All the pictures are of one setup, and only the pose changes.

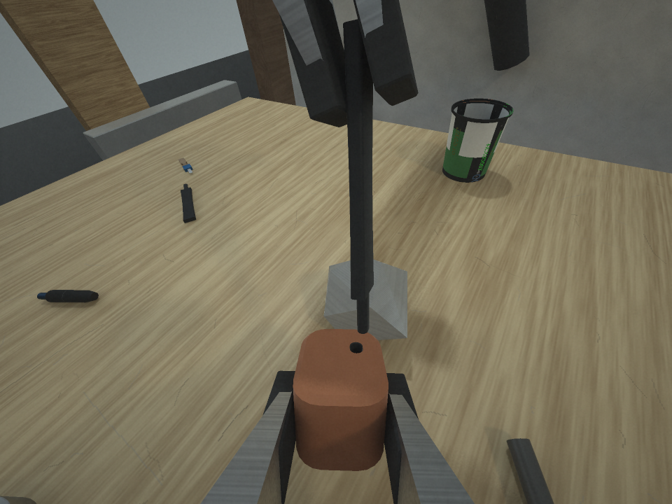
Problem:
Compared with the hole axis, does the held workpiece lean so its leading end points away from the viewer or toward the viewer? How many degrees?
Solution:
0 degrees

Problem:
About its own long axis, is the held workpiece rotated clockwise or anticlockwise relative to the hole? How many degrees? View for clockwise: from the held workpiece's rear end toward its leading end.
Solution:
19 degrees clockwise

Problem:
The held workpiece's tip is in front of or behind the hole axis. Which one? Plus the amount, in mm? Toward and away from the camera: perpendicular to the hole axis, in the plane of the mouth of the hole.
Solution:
5.2 mm in front

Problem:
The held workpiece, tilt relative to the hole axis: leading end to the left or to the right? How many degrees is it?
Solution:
3 degrees right
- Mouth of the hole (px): (356, 347)
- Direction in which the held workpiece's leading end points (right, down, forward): [0.04, 0.95, 0.30]

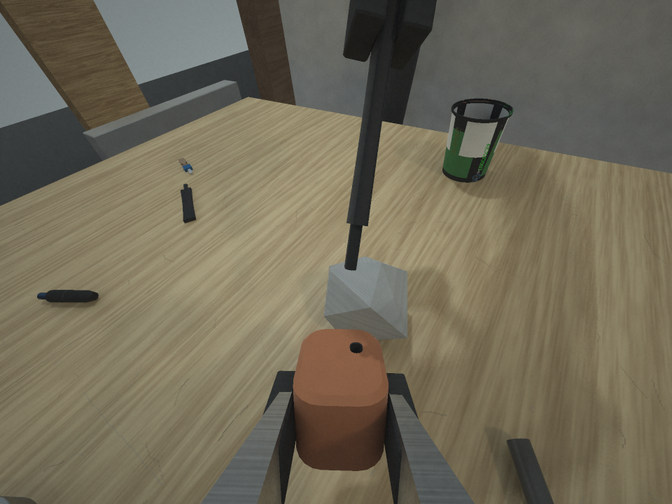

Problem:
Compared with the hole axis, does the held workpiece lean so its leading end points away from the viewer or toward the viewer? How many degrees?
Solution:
11 degrees toward

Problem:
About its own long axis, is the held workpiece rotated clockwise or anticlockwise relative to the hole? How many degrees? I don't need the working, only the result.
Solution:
8 degrees anticlockwise

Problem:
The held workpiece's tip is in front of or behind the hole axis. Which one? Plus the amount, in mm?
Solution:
3.5 mm in front

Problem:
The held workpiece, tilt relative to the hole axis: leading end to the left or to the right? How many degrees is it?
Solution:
7 degrees left
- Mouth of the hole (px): (356, 347)
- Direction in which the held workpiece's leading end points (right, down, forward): [-0.13, 0.98, 0.12]

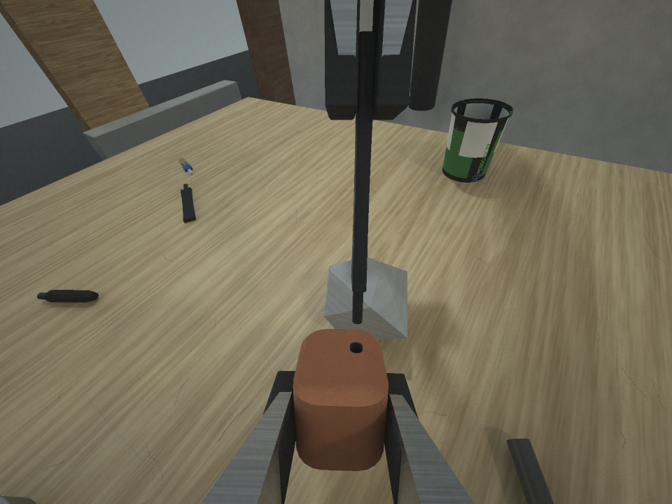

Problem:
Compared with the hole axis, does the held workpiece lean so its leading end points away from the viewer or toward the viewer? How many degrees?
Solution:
0 degrees

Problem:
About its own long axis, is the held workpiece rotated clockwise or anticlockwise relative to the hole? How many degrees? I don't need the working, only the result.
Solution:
0 degrees

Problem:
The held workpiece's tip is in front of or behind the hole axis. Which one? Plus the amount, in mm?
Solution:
0.0 mm

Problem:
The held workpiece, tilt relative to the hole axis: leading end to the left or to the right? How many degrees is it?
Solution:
0 degrees
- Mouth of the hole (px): (356, 347)
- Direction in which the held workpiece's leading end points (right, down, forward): [0.00, 0.95, 0.30]

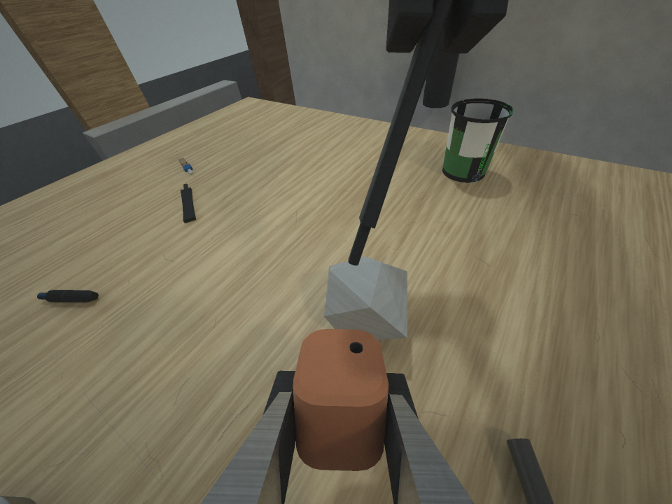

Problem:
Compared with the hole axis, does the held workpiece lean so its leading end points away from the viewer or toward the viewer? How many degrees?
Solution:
2 degrees toward

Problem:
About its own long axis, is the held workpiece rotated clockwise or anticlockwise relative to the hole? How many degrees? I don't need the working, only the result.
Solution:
1 degree clockwise

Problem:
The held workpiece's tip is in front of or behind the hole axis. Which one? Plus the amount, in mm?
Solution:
0.8 mm behind

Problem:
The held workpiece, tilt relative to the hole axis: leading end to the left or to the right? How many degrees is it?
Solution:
16 degrees left
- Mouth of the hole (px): (356, 347)
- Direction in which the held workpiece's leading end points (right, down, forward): [-0.29, 0.91, 0.29]

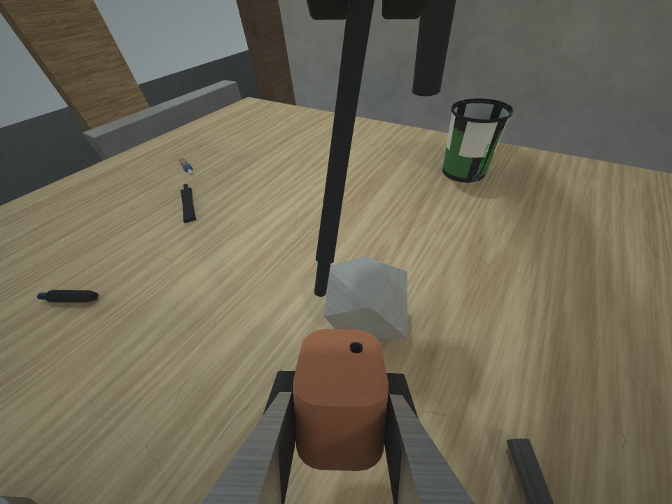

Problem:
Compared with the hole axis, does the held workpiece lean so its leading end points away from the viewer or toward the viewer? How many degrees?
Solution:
13 degrees away

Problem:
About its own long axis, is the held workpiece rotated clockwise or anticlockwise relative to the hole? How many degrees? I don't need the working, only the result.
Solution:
0 degrees

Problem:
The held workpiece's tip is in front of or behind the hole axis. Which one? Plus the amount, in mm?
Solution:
11.5 mm in front

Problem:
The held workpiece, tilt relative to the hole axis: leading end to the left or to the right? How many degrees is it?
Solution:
8 degrees left
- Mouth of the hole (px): (356, 347)
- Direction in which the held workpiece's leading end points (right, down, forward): [-0.14, 0.85, 0.50]

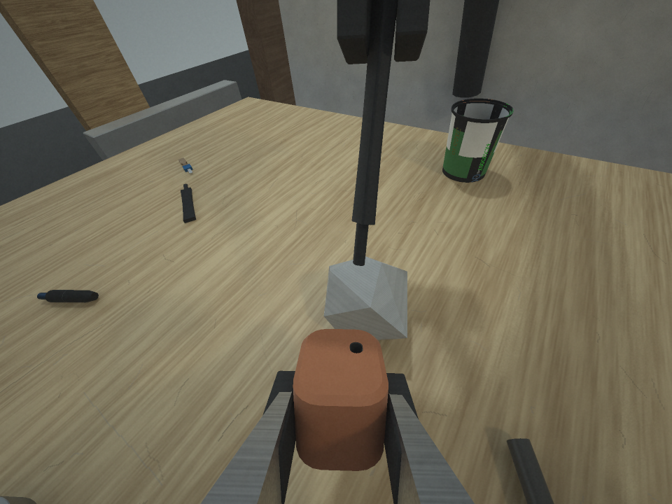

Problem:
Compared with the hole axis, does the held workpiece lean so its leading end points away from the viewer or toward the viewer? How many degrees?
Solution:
8 degrees toward

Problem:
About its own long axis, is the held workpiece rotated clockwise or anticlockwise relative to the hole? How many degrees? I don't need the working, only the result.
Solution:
13 degrees anticlockwise

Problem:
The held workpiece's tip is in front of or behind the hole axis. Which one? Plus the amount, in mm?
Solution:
3.3 mm behind

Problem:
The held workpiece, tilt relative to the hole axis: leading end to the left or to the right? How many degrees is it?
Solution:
4 degrees left
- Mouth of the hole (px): (356, 347)
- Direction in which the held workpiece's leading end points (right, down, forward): [-0.08, 0.98, 0.18]

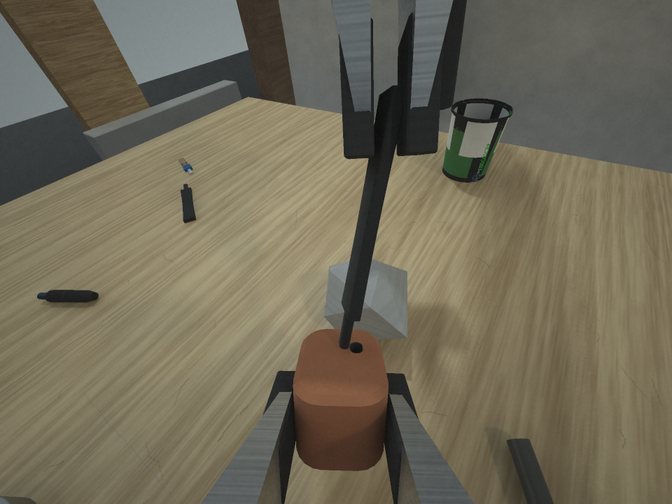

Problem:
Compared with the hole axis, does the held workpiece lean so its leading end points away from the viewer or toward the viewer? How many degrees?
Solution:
1 degree toward

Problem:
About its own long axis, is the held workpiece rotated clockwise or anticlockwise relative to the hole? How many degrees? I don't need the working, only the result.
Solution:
10 degrees anticlockwise

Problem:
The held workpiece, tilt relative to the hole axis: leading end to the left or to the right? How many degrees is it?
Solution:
9 degrees left
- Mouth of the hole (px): (356, 347)
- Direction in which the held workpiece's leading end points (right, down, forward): [-0.16, 0.94, 0.29]

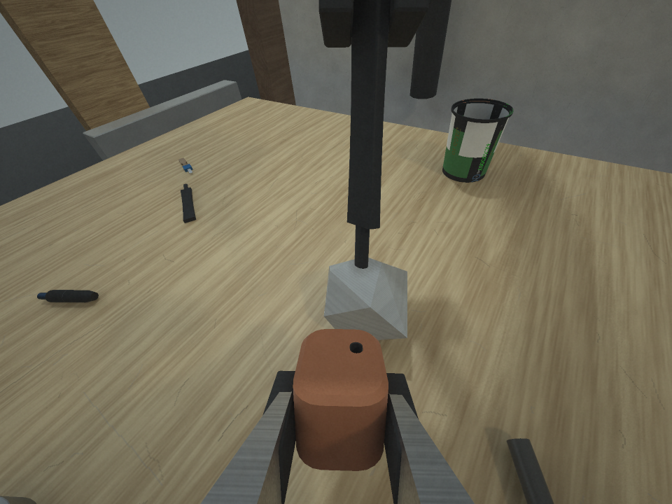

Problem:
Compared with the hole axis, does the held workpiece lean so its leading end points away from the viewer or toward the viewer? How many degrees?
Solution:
0 degrees

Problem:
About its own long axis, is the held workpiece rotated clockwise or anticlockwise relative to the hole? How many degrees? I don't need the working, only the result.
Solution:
32 degrees anticlockwise

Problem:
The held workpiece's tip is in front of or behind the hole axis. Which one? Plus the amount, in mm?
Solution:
1.5 mm behind

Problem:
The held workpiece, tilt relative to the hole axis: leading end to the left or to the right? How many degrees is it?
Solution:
0 degrees
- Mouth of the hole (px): (356, 347)
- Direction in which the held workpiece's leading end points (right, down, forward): [0.00, 0.95, 0.30]
